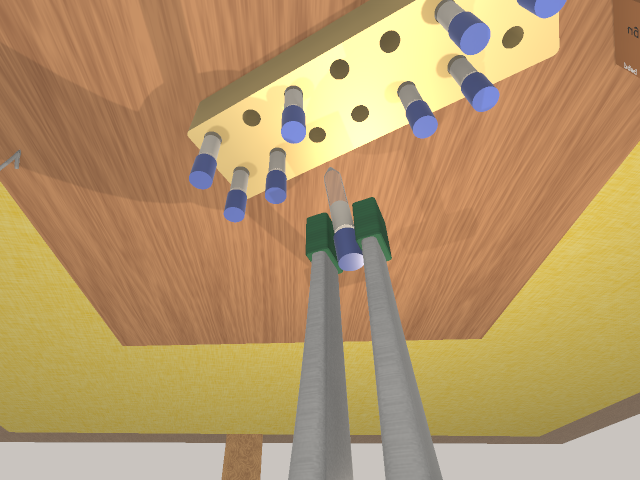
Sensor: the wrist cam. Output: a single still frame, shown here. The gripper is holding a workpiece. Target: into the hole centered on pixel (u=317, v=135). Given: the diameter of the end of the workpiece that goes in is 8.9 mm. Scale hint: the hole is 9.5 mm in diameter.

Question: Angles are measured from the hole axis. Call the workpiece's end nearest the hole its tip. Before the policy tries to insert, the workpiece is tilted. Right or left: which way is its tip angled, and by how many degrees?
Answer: Left, 3 degrees

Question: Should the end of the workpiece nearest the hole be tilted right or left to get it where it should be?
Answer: right

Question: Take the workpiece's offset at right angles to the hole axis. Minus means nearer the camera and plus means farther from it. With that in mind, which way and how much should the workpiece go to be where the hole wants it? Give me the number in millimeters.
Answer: -8.6 mm

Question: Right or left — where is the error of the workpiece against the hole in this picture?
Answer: Right
